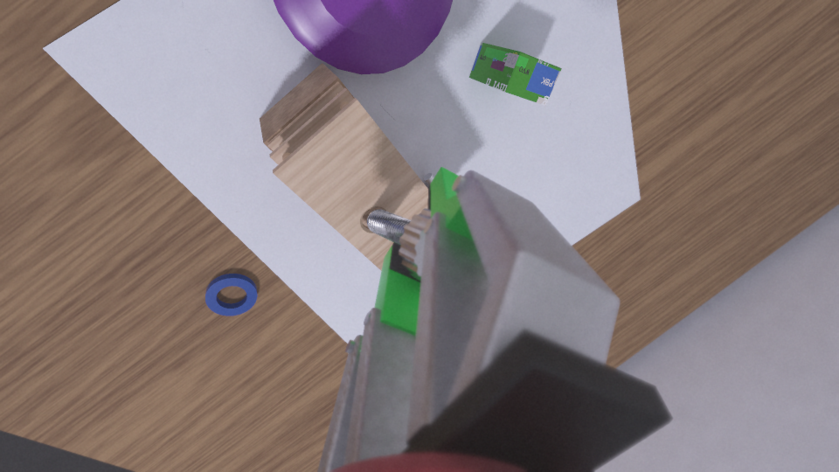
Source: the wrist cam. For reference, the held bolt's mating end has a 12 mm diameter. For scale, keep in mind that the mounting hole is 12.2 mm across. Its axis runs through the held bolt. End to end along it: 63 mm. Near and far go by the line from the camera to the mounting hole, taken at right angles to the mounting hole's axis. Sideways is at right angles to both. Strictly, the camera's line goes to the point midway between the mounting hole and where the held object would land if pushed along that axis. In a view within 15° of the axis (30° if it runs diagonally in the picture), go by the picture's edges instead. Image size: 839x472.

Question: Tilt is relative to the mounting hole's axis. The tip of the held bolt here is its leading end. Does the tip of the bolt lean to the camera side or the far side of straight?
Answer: It leans to the far side, by 11.5°.
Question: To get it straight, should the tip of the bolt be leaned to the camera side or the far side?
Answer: Lean it 11.5° to the camera side.
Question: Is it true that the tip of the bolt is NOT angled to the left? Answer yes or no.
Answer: no
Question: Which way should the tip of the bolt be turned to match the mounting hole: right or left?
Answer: Right
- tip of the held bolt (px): [377, 221]
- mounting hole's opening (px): [374, 220]
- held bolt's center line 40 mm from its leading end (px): [417, 237]
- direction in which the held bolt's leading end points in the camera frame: [-0.49, -0.20, 0.85]
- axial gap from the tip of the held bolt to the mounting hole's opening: 1.9 mm
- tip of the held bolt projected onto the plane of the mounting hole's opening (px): [376, 219]
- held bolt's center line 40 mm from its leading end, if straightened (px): [404, 266]
